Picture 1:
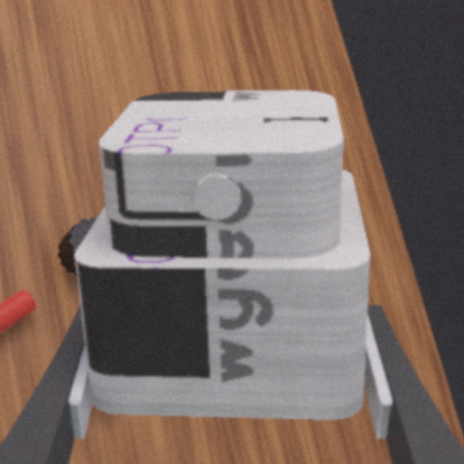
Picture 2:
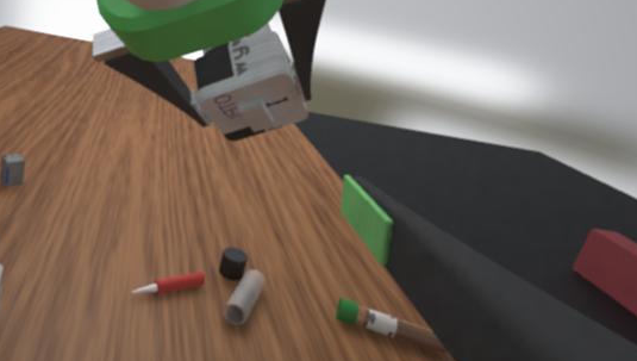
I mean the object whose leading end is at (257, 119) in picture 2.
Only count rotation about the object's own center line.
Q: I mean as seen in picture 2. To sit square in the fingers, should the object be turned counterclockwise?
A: No

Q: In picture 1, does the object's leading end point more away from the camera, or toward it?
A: Away

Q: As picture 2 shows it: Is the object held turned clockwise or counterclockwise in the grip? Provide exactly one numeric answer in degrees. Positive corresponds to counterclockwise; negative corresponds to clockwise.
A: 4.5

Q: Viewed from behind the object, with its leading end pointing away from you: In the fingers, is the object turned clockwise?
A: Yes

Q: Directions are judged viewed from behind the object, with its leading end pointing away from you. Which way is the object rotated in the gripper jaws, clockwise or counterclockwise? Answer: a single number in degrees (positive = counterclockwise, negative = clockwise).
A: -4.5
